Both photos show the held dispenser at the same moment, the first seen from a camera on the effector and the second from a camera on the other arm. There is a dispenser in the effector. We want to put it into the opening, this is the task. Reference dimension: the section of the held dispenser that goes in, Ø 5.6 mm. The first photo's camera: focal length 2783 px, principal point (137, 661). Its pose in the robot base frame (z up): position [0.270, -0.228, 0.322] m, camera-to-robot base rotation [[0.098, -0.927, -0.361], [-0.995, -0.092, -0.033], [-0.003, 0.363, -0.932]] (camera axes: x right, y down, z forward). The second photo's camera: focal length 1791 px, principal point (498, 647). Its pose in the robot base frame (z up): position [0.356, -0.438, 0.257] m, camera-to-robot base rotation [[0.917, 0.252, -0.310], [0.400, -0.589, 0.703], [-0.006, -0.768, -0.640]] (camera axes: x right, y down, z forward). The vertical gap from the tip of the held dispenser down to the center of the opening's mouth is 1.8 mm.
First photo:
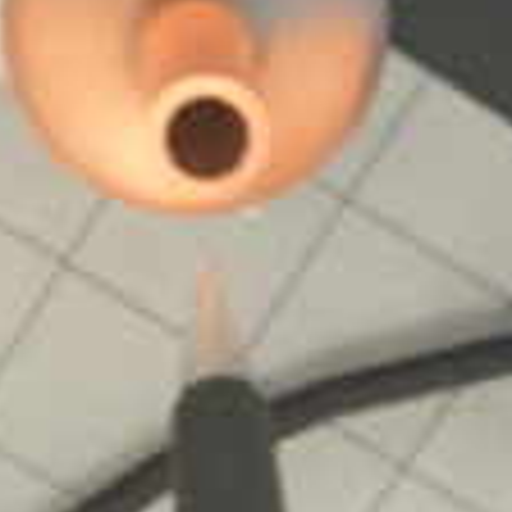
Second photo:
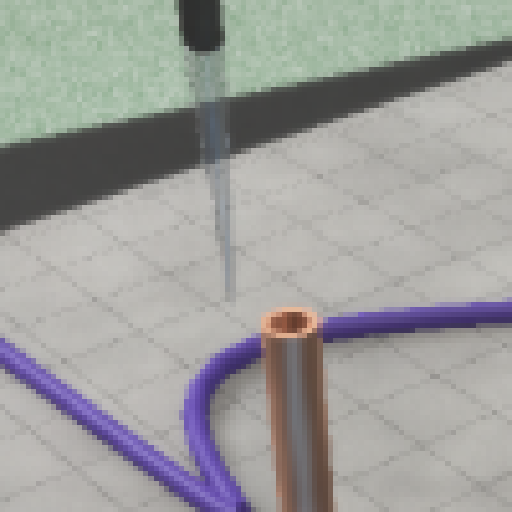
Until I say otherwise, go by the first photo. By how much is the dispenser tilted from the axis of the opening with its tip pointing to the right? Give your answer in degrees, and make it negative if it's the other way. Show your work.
Tip at (207, 267)
50 mm back along its center line: (226, 475)
If it were straight, that would be at (226, 475)
The difference has a component of 0.0 px to the right
At about 18.28 px/mm, that's 0.0 / 18.28 = 0.0 mm
Its back end leans asin(0.0 / 50) = 0° that way
Answer: 0

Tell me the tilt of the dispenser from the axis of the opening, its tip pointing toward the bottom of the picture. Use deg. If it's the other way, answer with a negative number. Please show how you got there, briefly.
Tip at (207, 267)
50 mm back along its center line: (226, 475)
If it were straight, that would be at (226, 475)
The difference has a component of 0.0 px toward the bottom of the picture
At about 17.33 px/mm, that's 0.0 / 17.33 = 0.0 mm
Its back end leans asin(0.0 / 50) = 0° that way
Answer: 0

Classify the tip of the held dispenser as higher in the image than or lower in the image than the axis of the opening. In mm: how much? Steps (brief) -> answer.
Tip at (207, 267), opening at (206, 138)
Gap along the axis ≈ 1.8 mm
Pushed straight in, it lands at (206, 262)
Its miss has a component of 123.9 px toward the bottom of the picture
Scale that way ≈ 13.77 px/mm
Offset = 123.9 / 13.77 = 9.0 mm
Answer: 9.0 mm lower
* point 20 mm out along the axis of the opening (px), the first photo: (213, 195)
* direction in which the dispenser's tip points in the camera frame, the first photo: [0.00, -0.36, 0.93]
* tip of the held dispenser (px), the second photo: (232, 302)
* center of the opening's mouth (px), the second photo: (290, 322)
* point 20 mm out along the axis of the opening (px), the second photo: (278, 196)
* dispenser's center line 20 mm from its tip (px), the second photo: (218, 176)
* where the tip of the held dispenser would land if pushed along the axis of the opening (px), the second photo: (234, 313)

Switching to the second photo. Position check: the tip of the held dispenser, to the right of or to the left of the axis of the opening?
left
